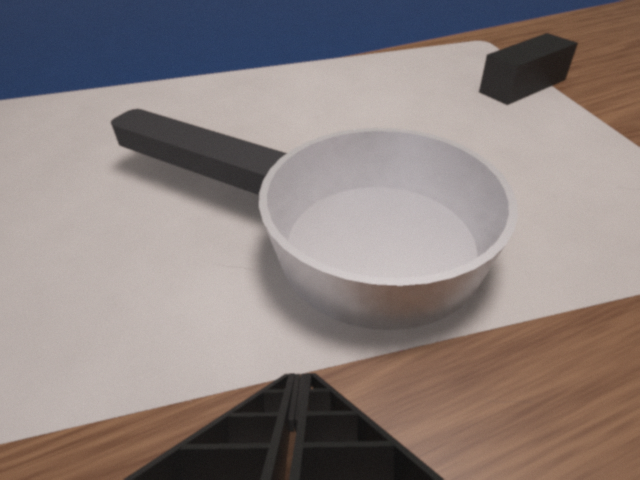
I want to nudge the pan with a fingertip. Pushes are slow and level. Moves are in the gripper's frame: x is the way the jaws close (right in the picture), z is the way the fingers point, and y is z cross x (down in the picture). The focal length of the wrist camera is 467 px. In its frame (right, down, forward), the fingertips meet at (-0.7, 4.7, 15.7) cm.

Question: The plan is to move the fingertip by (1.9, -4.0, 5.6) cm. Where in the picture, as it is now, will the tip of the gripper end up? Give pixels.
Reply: (347, 239)

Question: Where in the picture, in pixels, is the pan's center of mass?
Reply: (360, 221)

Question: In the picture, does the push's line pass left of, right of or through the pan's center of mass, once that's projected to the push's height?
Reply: Through it

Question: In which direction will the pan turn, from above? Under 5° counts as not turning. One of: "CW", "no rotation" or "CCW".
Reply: no rotation

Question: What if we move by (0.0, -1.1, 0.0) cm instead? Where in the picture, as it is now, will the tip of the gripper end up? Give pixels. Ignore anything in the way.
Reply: (299, 346)

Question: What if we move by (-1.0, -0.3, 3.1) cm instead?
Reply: (279, 340)
